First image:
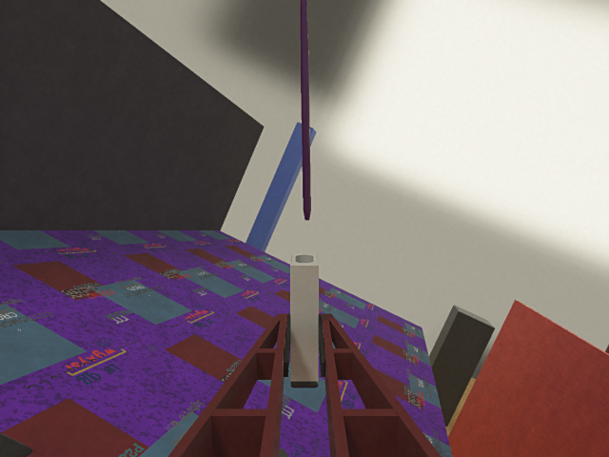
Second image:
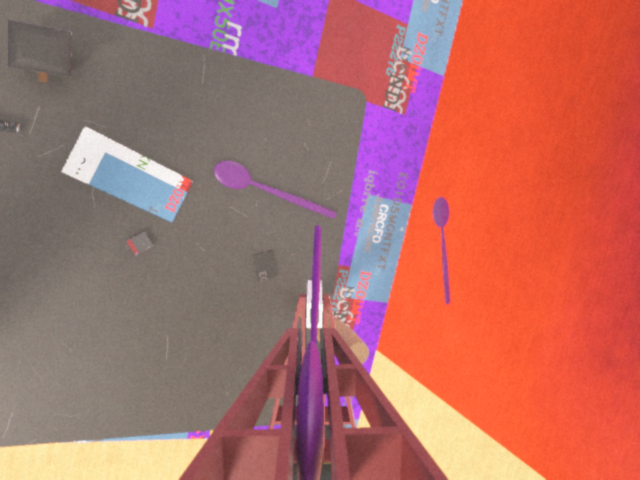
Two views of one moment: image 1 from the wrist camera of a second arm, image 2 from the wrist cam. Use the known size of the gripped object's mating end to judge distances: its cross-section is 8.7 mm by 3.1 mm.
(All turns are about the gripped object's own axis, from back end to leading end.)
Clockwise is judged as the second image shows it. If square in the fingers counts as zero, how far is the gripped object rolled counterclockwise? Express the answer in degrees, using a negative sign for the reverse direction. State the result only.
0
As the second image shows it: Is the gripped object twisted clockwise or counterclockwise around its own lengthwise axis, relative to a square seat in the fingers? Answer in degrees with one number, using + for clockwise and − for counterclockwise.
0
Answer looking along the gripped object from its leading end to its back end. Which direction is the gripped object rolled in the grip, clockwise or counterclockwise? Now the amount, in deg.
0°
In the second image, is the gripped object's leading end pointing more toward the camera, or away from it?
Away
